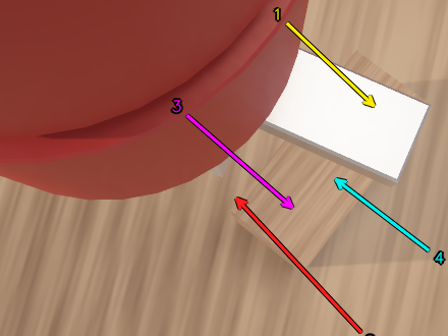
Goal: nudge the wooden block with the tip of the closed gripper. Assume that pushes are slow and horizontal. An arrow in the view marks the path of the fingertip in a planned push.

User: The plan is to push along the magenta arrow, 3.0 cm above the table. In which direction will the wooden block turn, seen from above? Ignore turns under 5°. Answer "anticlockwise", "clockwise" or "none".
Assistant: anticlockwise
